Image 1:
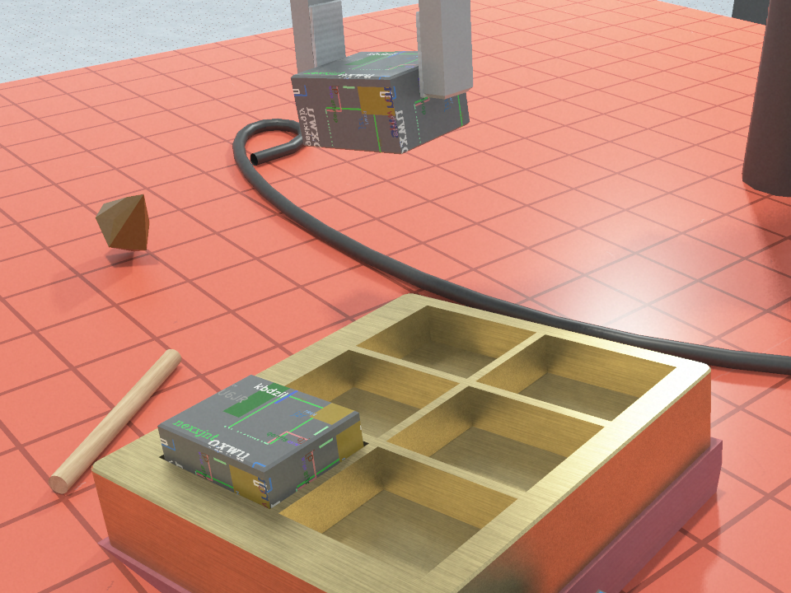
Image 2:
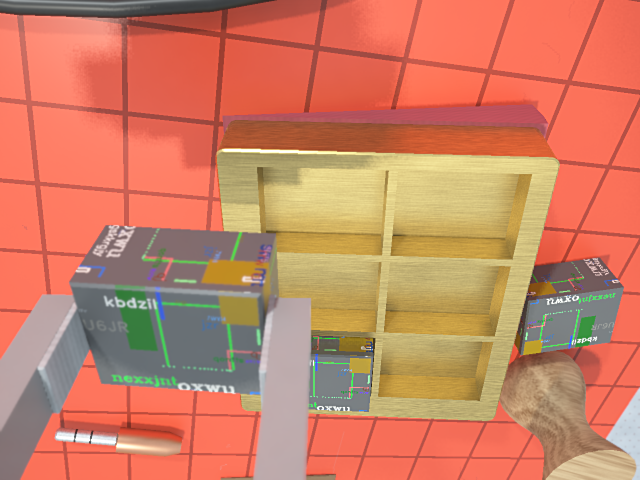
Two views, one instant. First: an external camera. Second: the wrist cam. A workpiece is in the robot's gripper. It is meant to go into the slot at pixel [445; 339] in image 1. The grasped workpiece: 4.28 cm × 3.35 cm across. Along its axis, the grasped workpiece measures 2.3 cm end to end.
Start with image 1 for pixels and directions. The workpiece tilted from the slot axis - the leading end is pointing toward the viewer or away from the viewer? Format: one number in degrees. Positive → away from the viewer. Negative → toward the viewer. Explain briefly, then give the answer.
If it were straight, the workpiece would be seen about 76° from end-on
It's seen about 76° from end-on
Its back end leans 76 - 76 = 0°
Final answer: 0
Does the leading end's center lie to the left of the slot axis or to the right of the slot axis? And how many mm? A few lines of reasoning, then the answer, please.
Leading end at [386, 135], slot at [445, 339]
Gap along the axis ≈ 59.3 mm
Pushed straight in, it lands at [405, 303]
Its miss has a component of 35.9 px to the left
Scale that way ≈ 3.03 px/mm
Offset = 35.9 / 3.03 = 11.8 mm
Final answer: 11.8 mm left
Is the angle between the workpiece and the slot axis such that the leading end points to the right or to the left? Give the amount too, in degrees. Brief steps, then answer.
Leading end at [386, 135]
20 mm back along its center line: [376, 74]
If it were straight, that would be at [379, 73]
The difference has a component of 3.0 px to the left
At about 3.18 px/mm, that's 3.0 / 3.18 = 0.9 mm
Its back end leans asin(0.9 / 20) = 3° that way, so its leading end points to the right
Final answer: 3° right
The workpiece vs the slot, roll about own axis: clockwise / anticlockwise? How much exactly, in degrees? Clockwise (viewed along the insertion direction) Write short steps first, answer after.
Across its leading end, its midline runs from [340, 132] to [435, 139]
Matched to the slot, that would run from [340, 132] to [435, 139]
So it's rolled about 0°
Final answer: 0°
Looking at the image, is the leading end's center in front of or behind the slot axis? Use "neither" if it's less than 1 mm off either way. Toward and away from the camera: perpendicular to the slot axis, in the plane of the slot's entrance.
Behind
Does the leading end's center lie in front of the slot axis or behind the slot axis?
Behind
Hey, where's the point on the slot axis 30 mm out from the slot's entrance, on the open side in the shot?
[436, 250]
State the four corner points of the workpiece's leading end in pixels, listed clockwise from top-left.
[306, 146], [373, 119], [467, 124], [401, 154]
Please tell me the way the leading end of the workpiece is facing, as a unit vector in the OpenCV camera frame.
[0.15, 0.91, 0.38]
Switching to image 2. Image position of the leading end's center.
[198, 279]
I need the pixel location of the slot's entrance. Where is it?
[322, 213]
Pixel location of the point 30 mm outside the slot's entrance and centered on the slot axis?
[318, 263]
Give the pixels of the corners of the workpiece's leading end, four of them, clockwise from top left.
[109, 225], [273, 234], [278, 328], [132, 319]
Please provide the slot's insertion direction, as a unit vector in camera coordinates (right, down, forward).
[0.05, -0.57, 0.82]
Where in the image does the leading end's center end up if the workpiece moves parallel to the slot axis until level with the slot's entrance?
[235, 172]
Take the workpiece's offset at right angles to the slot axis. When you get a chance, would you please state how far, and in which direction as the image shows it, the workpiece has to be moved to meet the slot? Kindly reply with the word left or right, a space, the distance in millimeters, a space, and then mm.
right 32.7 mm
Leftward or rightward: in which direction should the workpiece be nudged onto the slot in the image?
Rightward
